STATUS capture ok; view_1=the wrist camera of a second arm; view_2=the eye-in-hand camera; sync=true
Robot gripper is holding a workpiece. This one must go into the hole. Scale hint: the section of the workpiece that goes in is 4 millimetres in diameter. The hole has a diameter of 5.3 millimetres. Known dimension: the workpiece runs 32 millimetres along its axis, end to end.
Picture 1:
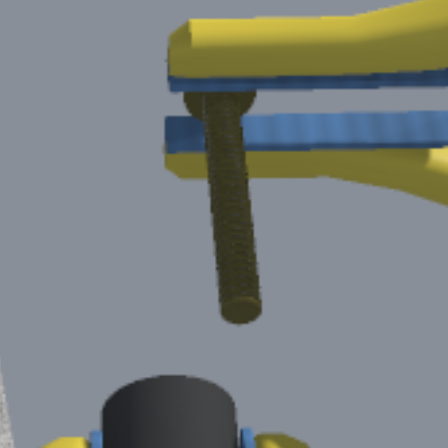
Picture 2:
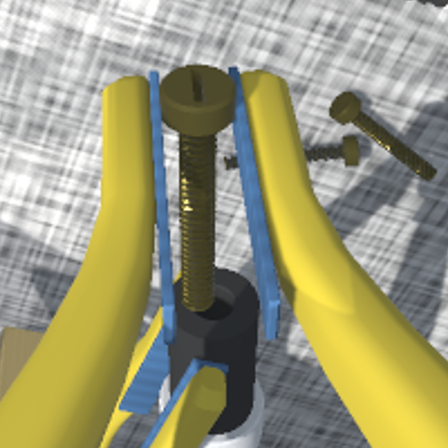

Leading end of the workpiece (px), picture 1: (241, 312)
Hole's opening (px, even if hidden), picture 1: (168, 413)
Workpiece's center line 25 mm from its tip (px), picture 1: (222, 121)
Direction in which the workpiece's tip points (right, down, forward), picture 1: [0.02, 0.85, -0.53]
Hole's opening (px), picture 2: (213, 302)
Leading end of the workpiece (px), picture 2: (197, 299)
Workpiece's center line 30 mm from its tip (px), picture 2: (197, 101)
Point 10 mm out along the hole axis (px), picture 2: (213, 249)
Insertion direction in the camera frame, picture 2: [0.04, 0.78, 0.62]
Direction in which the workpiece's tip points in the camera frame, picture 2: [0.04, 0.78, 0.62]
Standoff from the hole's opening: 9.2 mm
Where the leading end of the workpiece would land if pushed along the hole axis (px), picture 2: (197, 347)
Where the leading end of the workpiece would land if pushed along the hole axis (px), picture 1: (249, 395)
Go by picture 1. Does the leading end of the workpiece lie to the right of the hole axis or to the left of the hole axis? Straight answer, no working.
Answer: Right
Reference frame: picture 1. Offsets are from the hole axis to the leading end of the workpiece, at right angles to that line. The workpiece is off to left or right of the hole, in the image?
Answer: Right
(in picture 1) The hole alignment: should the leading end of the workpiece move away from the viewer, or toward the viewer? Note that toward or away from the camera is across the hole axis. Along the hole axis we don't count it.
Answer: Away
